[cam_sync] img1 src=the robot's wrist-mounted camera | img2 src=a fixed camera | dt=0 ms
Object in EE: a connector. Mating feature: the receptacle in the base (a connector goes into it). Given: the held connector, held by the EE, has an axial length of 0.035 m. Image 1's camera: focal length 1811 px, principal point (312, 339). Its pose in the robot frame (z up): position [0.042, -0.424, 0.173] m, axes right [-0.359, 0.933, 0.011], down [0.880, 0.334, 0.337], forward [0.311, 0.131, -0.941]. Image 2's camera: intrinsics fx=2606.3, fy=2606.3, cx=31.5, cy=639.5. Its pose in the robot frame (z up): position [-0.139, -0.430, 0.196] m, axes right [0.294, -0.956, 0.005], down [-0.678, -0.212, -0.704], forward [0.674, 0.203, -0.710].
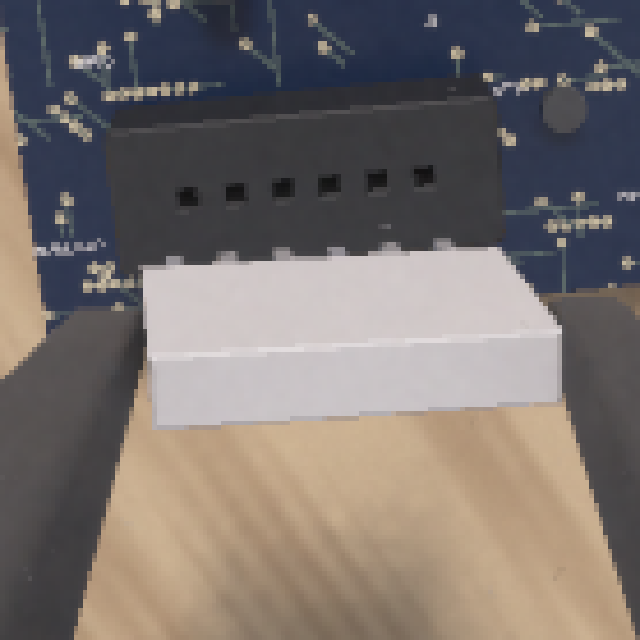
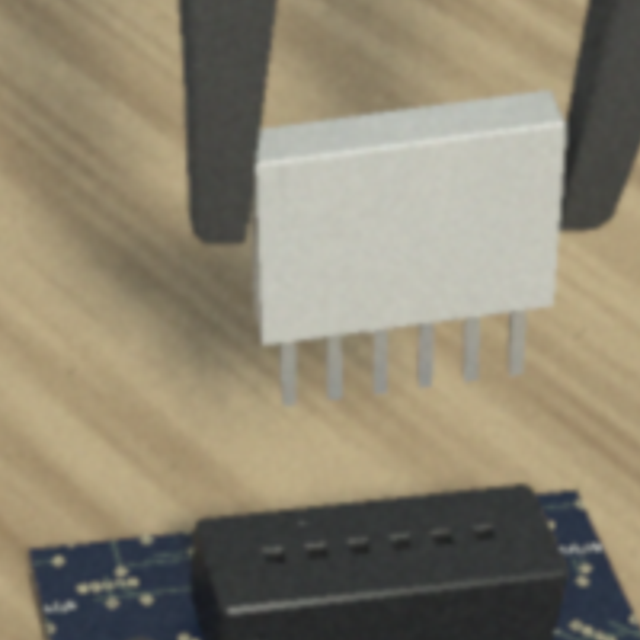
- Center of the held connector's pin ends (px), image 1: (308, 255)
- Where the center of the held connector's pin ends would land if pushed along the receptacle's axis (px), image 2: (380, 543)
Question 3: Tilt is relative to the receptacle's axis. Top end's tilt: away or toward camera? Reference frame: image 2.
toward
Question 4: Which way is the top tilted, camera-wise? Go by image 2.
Toward the camera.
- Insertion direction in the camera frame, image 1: [-0.01, -0.34, 0.94]
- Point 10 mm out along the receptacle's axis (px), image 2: (389, 480)
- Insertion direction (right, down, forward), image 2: [0.00, 0.70, 0.71]
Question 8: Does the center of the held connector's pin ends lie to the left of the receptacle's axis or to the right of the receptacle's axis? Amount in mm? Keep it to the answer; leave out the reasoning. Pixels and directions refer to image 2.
0.0 mm
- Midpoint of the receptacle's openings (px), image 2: (380, 544)
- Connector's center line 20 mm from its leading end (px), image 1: (334, 320)
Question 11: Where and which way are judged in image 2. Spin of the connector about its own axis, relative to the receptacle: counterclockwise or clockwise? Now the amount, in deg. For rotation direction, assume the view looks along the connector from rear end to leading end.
4 deg clockwise
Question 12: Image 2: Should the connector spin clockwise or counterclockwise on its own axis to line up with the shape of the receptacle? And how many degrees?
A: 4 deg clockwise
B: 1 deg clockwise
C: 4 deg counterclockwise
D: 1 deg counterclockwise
C
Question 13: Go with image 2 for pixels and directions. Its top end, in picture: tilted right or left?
left
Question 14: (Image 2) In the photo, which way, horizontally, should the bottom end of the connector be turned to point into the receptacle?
Left
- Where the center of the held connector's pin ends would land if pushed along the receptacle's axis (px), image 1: (306, 190)
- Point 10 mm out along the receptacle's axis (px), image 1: (307, 214)
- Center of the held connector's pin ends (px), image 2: (401, 386)
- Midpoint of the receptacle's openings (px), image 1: (306, 188)
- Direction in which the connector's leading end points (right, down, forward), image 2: [0.09, 0.68, 0.73]
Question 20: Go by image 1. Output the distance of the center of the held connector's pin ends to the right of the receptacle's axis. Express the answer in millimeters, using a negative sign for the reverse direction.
0.0
